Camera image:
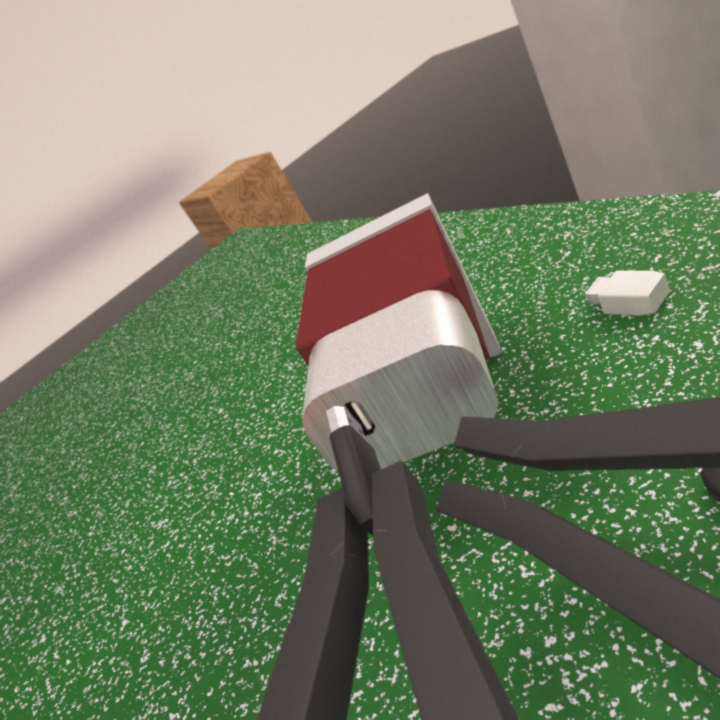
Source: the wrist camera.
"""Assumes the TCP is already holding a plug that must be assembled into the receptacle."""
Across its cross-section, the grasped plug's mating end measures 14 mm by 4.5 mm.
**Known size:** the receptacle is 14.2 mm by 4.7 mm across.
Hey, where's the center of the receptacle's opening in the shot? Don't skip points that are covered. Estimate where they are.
[361, 417]
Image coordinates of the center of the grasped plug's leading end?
[345, 419]
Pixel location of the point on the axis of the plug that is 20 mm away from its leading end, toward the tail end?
[361, 473]
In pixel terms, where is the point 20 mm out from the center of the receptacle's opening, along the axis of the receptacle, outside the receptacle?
[361, 460]
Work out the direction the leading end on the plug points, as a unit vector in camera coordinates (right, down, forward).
[-0.23, -0.64, 0.73]
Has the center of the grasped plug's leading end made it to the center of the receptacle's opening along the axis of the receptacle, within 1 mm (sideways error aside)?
no
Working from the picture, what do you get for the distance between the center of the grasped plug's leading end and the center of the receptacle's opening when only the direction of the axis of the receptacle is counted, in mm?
11.7
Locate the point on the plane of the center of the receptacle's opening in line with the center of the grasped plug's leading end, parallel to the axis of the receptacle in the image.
[346, 395]
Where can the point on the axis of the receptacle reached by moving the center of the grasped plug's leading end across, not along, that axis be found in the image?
[361, 441]
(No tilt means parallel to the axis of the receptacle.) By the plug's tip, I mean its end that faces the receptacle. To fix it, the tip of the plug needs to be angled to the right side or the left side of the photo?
It needs to be angled to the right side.
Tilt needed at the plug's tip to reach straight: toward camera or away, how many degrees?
Away, 9°
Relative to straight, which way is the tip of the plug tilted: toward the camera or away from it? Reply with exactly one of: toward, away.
toward
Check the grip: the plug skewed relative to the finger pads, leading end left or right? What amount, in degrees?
6° left
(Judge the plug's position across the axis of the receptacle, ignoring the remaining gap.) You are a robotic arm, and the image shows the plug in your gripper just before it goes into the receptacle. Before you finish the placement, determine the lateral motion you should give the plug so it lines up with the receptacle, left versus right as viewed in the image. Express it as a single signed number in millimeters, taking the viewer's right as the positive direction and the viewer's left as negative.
+4.8 mm
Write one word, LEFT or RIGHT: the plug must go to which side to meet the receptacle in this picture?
RIGHT
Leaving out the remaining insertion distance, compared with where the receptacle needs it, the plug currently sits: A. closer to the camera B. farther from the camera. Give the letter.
A
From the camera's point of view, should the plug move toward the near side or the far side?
Toward the far side.
